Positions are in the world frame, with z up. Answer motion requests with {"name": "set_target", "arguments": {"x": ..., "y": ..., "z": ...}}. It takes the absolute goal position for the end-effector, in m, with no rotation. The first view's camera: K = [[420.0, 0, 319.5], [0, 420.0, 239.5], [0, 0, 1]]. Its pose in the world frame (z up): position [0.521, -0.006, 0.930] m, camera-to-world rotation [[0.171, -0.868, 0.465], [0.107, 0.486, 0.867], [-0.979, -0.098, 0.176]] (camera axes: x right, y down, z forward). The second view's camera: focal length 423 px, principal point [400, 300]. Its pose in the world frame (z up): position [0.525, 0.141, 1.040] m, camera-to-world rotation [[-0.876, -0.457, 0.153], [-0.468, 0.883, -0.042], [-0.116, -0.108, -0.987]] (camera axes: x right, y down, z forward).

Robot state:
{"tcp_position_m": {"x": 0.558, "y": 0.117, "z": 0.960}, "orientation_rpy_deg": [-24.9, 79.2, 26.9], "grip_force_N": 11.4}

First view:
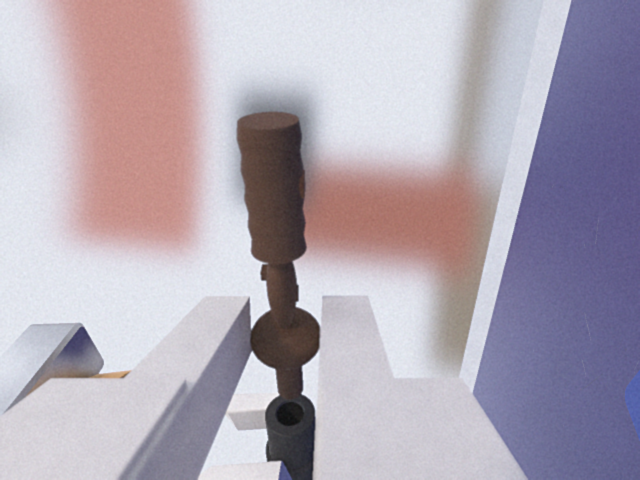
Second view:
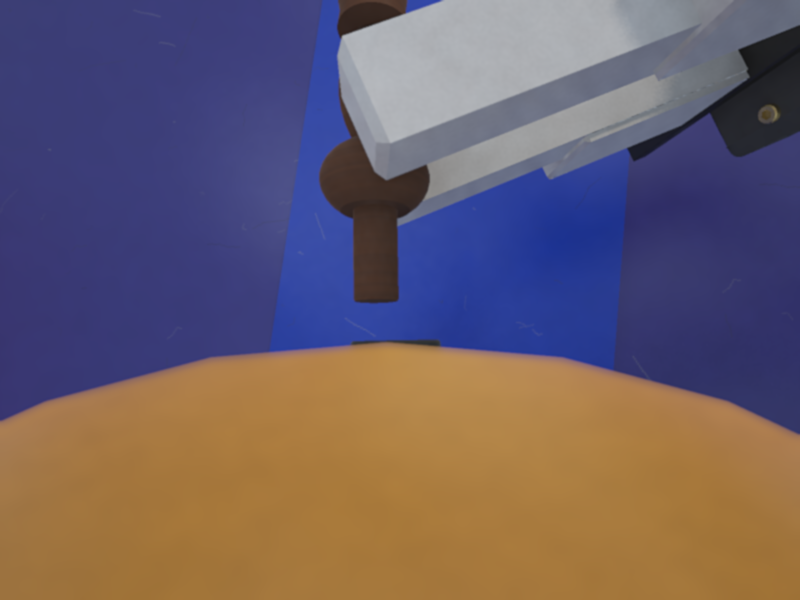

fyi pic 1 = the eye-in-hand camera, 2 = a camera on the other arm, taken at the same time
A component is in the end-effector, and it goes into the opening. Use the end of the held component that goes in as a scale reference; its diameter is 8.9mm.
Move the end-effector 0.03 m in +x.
{"name": "set_target", "arguments": {"x": 0.588, "y": 0.117, "z": 0.960}}
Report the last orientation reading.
[-24.9, 79.2, 26.9]
